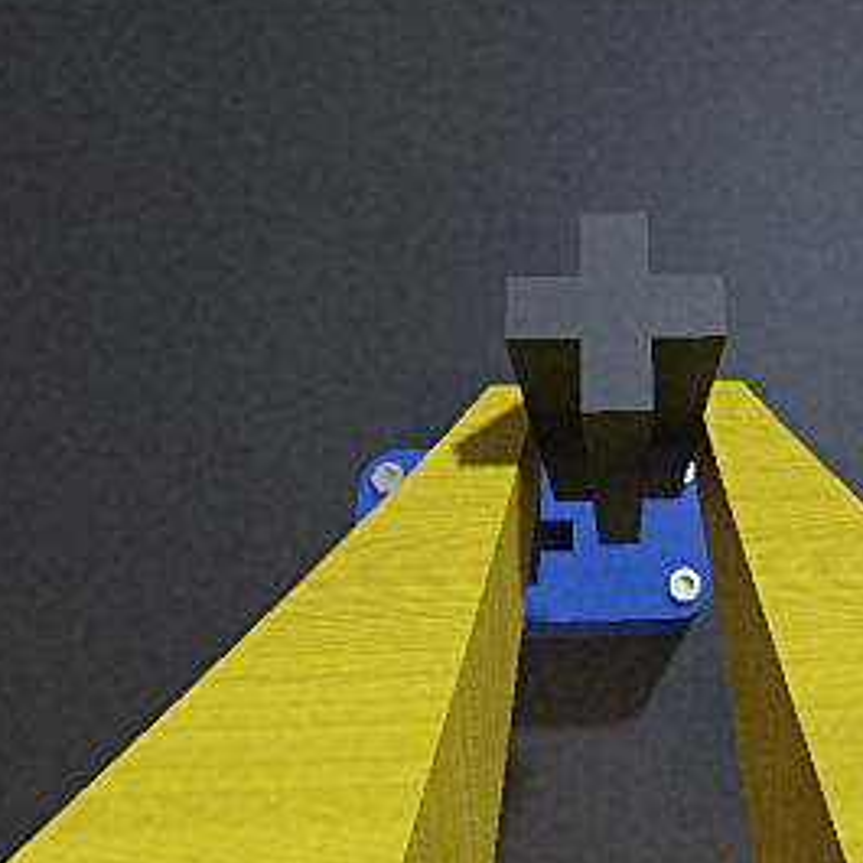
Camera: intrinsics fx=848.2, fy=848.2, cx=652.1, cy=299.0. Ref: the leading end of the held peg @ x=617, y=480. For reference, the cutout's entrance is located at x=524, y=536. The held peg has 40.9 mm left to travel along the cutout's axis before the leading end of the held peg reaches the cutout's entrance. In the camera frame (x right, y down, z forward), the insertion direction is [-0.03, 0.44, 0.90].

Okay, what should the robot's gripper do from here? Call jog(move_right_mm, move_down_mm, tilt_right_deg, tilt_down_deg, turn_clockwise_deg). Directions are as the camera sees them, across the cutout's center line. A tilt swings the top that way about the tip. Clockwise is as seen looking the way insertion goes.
jog(-17.5, 0.3, 0, 0, 0)
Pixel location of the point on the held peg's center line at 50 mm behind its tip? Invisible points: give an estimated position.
x=616, y=344
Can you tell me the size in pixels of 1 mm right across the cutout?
5.4
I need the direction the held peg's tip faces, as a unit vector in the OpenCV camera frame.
[-0.03, 0.44, 0.90]
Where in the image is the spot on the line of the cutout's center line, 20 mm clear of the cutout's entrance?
x=512, y=513
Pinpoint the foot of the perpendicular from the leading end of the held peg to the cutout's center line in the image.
x=495, y=482
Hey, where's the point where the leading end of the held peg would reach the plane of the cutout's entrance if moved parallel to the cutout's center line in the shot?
x=618, y=535
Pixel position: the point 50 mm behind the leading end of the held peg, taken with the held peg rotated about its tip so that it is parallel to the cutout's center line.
x=615, y=343
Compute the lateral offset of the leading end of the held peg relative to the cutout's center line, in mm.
17.5 mm
